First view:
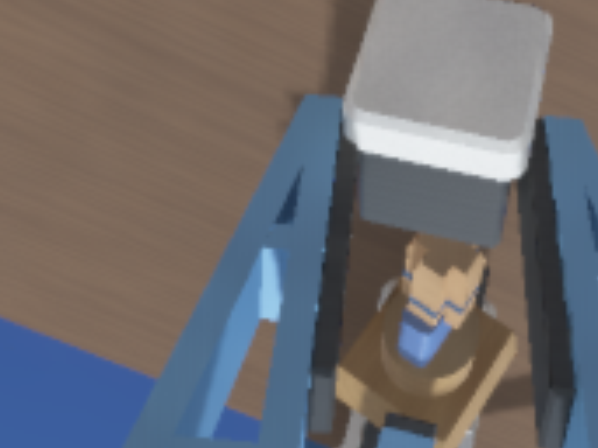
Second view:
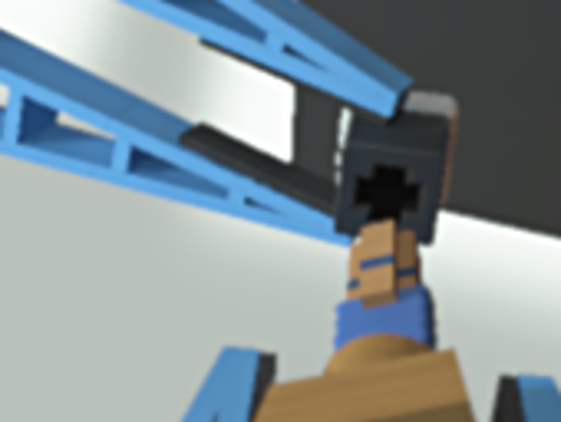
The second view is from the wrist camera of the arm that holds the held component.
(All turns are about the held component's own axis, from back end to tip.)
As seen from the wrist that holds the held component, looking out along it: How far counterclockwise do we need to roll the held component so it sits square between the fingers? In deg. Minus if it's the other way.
-21
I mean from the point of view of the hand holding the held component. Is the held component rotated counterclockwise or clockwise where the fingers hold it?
counterclockwise
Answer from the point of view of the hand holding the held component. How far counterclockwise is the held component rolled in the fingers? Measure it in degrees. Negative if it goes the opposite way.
21
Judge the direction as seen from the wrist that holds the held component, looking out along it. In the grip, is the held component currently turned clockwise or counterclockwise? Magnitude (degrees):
21 deg counterclockwise
